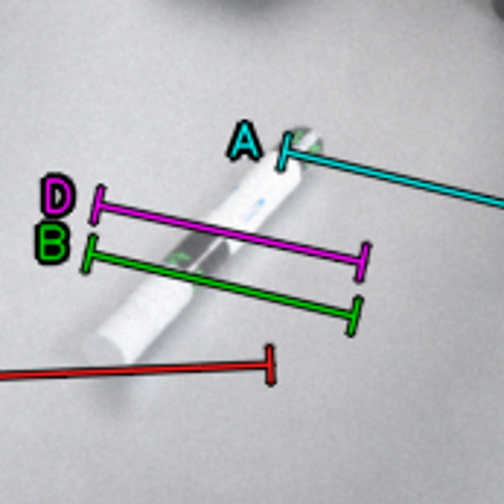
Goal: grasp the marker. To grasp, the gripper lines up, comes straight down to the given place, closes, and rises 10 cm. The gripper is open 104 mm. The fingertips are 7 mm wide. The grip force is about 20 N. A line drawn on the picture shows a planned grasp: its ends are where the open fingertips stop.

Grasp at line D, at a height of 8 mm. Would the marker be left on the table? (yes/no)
no
